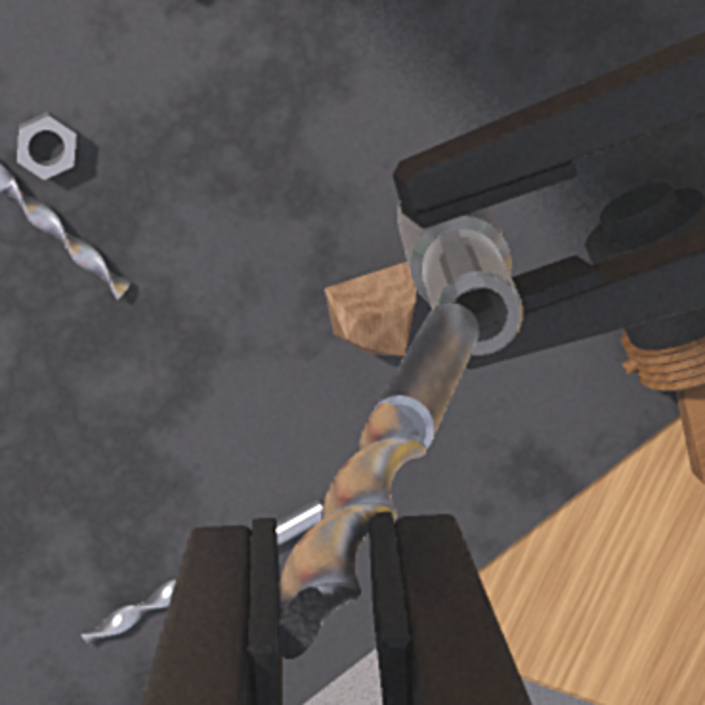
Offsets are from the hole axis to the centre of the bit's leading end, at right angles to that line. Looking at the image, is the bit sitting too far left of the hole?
Yes
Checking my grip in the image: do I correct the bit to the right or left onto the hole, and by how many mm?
Right, 3.8 mm
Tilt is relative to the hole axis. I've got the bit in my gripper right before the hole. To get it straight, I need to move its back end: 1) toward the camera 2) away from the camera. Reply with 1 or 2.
2
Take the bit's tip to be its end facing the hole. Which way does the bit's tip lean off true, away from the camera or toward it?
Away
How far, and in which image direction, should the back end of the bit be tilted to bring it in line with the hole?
13° to the right
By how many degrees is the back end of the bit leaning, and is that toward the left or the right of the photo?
13°, toward the left.
